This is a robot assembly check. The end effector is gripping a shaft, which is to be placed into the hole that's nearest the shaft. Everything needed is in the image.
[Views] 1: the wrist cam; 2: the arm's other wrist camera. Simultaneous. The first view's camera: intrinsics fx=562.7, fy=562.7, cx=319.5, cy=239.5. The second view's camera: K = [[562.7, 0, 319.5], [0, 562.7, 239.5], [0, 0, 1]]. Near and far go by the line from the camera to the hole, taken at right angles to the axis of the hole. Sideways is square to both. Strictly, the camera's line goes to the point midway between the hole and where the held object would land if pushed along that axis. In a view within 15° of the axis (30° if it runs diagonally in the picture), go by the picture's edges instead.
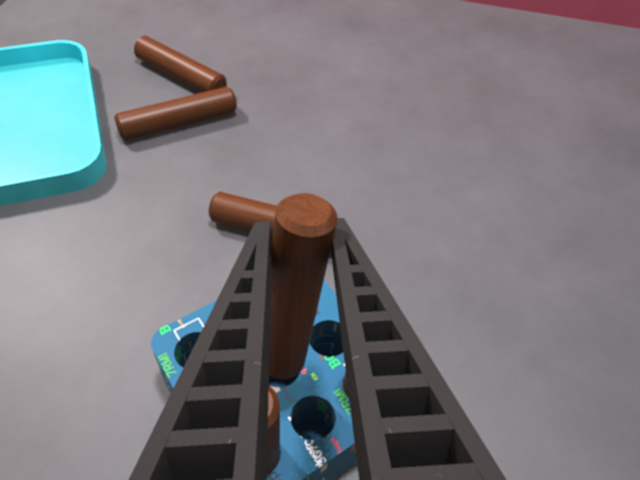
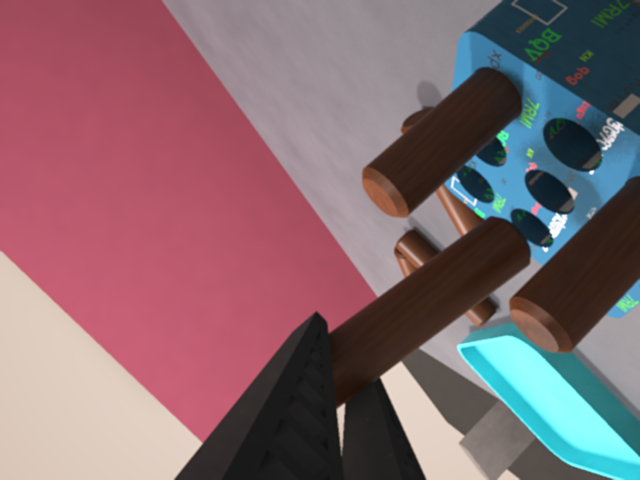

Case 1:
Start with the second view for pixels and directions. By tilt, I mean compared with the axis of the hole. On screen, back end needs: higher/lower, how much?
Lower, 7.1°

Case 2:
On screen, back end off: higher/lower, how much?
Higher, 7.1°

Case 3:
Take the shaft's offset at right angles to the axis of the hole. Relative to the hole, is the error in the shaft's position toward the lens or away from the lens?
Toward the lens

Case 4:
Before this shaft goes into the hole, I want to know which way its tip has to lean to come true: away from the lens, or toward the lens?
Away from the lens

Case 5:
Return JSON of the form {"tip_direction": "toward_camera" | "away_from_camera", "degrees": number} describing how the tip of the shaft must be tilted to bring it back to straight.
{"tip_direction": "away_from_camera", "degrees": 3.1}
